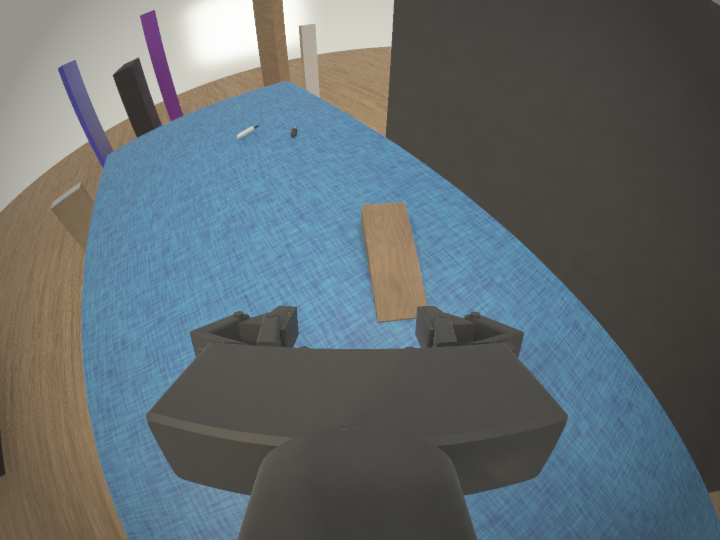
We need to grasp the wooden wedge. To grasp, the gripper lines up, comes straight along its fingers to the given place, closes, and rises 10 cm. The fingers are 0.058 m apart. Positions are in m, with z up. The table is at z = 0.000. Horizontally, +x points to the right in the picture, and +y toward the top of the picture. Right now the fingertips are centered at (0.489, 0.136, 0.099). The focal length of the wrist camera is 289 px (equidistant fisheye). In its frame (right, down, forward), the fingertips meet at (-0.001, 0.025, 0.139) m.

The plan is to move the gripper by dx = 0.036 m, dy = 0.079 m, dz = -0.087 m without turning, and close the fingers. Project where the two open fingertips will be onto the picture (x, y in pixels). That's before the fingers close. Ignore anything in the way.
(365, 283) and (429, 283)

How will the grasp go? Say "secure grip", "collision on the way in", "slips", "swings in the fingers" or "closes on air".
secure grip
